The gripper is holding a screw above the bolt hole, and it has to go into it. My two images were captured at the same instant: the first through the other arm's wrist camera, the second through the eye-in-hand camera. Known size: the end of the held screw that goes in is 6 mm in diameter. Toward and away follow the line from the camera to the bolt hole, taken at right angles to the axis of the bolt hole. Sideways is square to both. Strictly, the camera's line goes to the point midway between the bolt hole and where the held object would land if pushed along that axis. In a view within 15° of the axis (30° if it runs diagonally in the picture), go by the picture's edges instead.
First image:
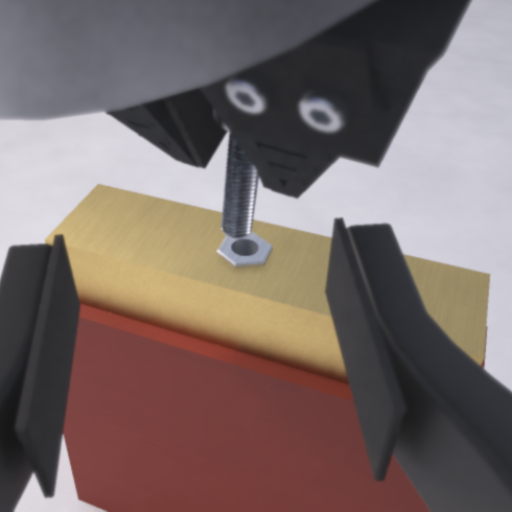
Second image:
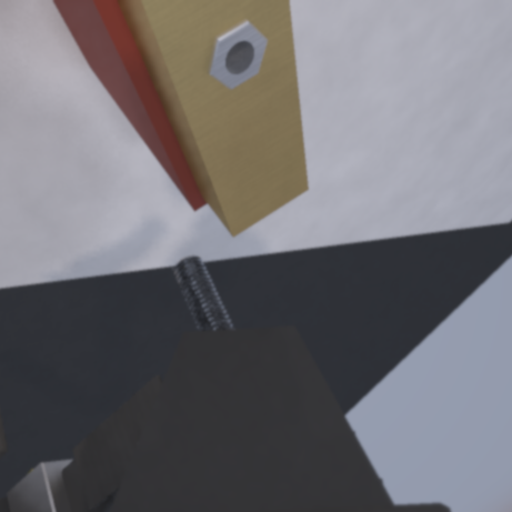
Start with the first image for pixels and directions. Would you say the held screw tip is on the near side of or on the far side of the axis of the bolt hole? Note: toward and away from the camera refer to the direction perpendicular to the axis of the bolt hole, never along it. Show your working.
The first image: tip at [236, 228], bolt hole at [244, 247]
The second image: tip at [186, 263], bolt hole at [240, 58]
Let g be the gap along the axis, d the offset away from the first image's camera, and s the offset to the right in the first image
s ≈ -2.1 mm
In the first image it looks 3.4 mm out along the axis: 0.78 g + 0.62 d = 3.4
In the second image it looks 33.8 mm across the axis (down is positive): -0.98 d + 0.19 s = 33.8
Solving: g = 32.1 mm, d = -34.9 mm
Final answer: Near side

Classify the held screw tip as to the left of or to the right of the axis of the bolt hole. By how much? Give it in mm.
2.1 mm left

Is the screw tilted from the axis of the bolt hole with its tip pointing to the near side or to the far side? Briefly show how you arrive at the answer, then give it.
If it were straight, the screw would be seen about 53° from end-on
It's seen about 44° from end-on
Its rear end leans 53 - 44 = 9° to the near side, so its tip points to the far side
Final answer: Far side

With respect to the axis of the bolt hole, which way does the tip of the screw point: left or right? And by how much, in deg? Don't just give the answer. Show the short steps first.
Tip at [236, 228]
10 mm back along its center line: [240, 190]
If it were straight, that would be at [238, 184]
The difference has a component of 2.6 px right
At about 5.58 px/mm, that's 2.6 / 5.58 = 0.5 mm
Its rear end leans asin(0.5 / 10) = 3° that way, so its tip points left
Final answer: 3° left

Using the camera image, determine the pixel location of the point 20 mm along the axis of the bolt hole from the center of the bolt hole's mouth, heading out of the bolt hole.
[248, 183]

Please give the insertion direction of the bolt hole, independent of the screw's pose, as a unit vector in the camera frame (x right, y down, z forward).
[0.01, 0.78, 0.63]

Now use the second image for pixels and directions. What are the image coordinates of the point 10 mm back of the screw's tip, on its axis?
[206, 307]

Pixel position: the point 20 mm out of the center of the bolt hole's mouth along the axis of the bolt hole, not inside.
[292, 106]

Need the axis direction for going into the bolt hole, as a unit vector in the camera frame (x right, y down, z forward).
[-0.50, -0.70, 0.51]

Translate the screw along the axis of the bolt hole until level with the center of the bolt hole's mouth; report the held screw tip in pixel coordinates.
[122, 164]

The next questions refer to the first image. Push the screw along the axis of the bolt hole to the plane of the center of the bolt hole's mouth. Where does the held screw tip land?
[231, 344]
